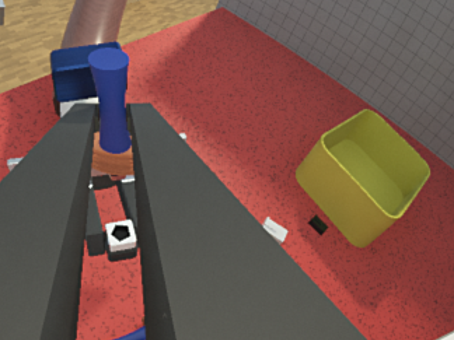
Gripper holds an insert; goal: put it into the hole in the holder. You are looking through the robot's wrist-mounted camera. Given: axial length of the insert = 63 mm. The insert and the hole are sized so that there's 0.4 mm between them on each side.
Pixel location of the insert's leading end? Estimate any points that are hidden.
(117, 173)
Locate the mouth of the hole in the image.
(120, 232)
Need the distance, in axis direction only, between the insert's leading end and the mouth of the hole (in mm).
59.8 mm
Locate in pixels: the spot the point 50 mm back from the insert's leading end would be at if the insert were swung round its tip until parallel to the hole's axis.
(118, 84)
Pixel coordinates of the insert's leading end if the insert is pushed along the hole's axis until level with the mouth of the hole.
(117, 233)
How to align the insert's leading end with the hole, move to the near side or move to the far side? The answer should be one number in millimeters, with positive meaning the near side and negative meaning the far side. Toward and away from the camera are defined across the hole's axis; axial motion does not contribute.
-0.9
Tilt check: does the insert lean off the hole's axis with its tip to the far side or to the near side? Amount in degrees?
Far side, 3 deg
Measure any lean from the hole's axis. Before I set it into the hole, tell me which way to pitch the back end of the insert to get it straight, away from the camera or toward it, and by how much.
Away from the camera by 3°
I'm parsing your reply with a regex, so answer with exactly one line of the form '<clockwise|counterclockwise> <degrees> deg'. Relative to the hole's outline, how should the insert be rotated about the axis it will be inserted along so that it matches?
counterclockwise 23 deg
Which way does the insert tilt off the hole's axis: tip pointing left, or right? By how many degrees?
Right, 2 deg
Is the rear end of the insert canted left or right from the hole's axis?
Left
